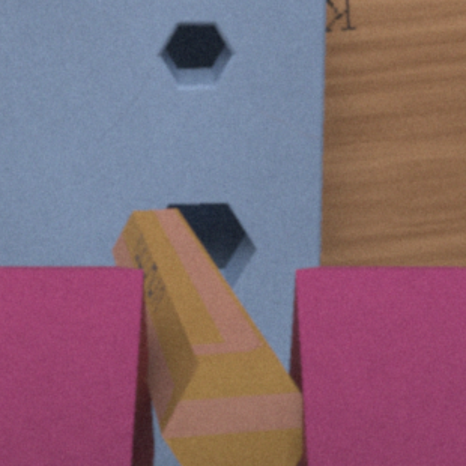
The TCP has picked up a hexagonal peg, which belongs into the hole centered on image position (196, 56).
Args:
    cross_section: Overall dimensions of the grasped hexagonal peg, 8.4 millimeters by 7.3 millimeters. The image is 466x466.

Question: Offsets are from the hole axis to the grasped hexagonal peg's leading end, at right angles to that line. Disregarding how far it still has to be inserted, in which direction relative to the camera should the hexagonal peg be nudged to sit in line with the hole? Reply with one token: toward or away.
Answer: toward

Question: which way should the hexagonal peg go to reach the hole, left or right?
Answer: right

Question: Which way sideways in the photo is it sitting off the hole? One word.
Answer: left

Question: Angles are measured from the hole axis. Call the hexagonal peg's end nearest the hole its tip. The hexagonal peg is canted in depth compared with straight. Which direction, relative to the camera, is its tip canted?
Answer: Away from the camera

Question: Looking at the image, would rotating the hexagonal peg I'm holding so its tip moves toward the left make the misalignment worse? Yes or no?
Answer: Yes

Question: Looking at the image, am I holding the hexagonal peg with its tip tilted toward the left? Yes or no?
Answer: Yes
